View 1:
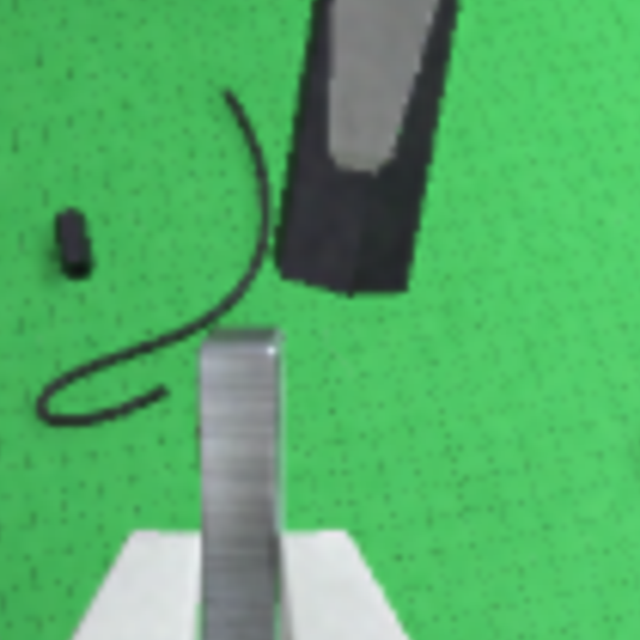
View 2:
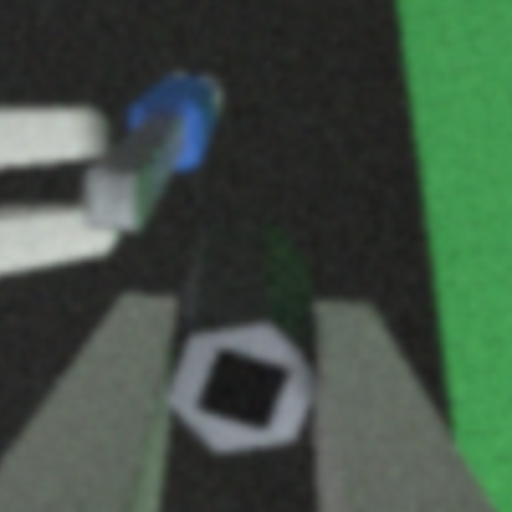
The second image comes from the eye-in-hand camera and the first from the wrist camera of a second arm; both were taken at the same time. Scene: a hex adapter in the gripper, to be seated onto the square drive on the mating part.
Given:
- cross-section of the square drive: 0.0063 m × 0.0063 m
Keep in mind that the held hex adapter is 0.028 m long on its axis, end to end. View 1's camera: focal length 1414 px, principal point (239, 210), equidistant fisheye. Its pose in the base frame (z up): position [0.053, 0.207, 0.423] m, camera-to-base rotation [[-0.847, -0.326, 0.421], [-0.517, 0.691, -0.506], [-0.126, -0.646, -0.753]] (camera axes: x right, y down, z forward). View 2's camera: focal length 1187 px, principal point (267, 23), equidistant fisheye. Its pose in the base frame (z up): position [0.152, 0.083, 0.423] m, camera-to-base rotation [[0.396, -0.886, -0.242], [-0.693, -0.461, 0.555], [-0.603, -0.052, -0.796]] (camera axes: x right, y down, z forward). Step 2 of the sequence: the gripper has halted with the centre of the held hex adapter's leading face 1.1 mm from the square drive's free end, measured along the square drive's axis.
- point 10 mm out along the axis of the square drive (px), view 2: (99, 218)
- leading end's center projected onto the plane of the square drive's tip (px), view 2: (247, 268)
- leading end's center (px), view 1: (337, 276)

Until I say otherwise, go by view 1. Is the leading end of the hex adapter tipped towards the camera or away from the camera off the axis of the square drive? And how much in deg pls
away, 0.7°

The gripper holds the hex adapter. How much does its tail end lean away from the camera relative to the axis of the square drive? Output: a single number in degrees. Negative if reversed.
-0.7
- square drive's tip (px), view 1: (242, 334)

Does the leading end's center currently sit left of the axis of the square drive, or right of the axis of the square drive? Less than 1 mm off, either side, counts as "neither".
right

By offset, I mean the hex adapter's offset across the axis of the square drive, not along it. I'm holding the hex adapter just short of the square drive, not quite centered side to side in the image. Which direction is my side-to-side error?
Rightward.
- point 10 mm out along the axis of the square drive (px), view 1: (241, 213)
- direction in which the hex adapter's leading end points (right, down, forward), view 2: [0.00, -0.17, 0.99]
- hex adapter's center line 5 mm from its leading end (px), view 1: (347, 222)
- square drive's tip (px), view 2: (112, 202)

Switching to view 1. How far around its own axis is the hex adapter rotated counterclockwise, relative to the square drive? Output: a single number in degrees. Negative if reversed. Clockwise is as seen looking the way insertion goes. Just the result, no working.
-17.3

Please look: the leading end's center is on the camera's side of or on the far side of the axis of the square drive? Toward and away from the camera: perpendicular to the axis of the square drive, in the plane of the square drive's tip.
far side
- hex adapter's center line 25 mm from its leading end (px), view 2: (243, 373)

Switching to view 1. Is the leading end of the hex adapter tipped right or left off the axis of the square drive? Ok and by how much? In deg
left, 9.0°
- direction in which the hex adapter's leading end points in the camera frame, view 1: [-0.15, 0.96, 0.23]
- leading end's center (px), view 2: (247, 270)
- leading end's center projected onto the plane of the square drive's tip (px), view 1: (337, 287)
